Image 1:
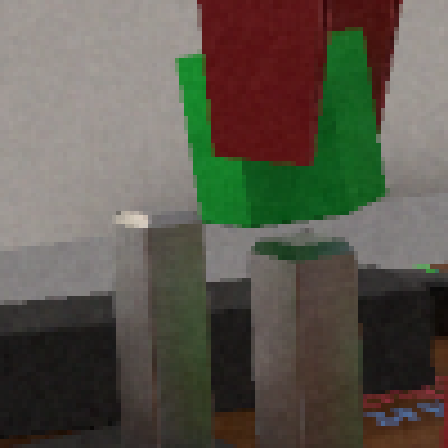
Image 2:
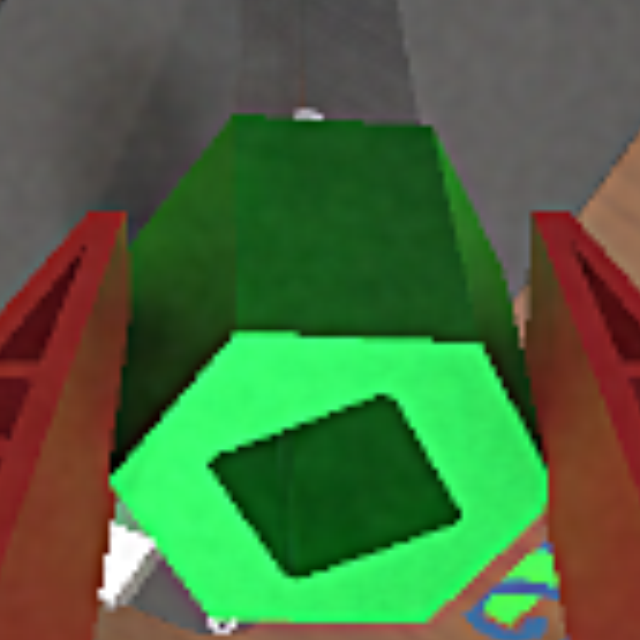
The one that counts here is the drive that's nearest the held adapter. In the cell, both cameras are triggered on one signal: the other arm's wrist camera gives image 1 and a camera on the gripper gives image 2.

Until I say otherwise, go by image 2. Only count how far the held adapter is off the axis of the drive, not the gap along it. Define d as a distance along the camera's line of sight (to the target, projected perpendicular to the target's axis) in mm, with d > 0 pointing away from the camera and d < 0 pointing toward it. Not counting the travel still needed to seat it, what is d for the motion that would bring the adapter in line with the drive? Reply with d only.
-1.5
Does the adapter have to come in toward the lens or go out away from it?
in
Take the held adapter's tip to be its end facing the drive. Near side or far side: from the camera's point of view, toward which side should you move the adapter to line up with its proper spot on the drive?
Near side
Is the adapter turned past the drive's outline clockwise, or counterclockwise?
clockwise
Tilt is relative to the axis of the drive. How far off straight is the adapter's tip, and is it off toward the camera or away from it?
6°, toward the camera
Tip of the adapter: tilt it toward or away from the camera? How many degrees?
Away, 6°
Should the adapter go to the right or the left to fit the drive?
It should go to the right.
